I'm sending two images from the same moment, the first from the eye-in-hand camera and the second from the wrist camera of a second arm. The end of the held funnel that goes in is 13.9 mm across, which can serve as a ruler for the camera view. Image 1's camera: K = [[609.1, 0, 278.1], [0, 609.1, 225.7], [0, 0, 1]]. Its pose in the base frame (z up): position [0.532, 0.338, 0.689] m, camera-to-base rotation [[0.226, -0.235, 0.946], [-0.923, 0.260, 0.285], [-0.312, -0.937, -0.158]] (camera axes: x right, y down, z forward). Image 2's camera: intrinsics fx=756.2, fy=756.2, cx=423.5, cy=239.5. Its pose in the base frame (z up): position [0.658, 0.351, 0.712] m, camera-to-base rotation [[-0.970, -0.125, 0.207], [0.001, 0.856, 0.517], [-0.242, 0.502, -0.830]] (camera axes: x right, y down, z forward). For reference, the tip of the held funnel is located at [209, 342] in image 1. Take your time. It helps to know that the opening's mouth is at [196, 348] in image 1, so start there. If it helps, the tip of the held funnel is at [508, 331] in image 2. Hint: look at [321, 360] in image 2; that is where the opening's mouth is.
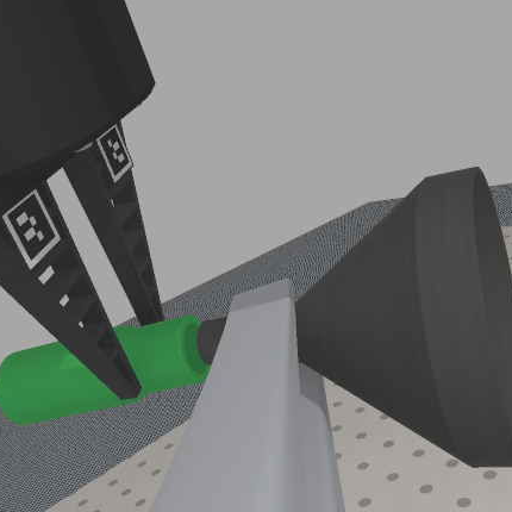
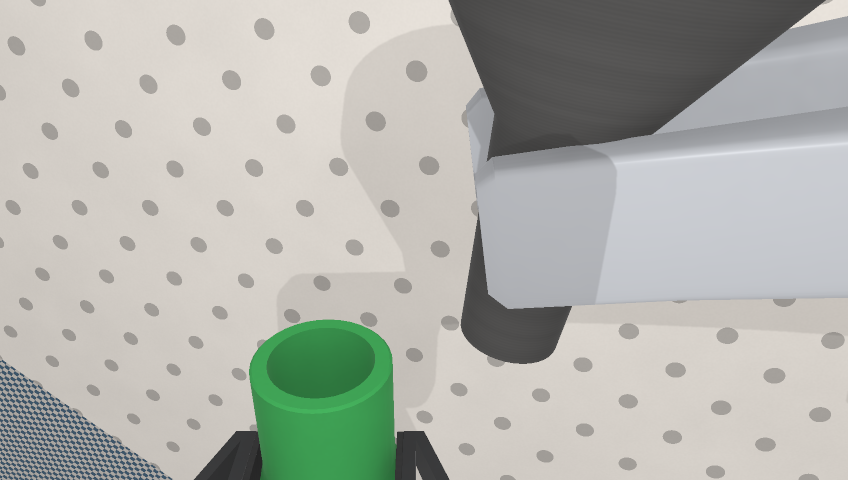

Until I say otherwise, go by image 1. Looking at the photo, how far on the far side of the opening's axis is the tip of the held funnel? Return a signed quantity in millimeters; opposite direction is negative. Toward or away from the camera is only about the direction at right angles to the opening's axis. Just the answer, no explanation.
-29.9

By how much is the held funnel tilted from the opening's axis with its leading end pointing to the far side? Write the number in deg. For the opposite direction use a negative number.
7

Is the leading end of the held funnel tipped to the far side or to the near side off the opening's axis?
Far side

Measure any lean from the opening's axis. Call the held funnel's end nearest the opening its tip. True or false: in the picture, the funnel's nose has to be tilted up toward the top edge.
False

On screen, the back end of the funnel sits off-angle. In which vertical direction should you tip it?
Up
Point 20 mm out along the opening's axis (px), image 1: [256, 334]
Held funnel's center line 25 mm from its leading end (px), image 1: [299, 332]
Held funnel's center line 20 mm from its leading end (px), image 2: [551, 175]
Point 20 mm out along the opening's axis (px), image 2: [310, 243]
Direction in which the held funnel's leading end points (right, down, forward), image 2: [-0.16, 0.85, 0.50]
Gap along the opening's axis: 18.6 mm
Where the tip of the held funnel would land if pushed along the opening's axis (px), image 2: [500, 448]
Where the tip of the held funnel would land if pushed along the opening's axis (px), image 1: [145, 357]
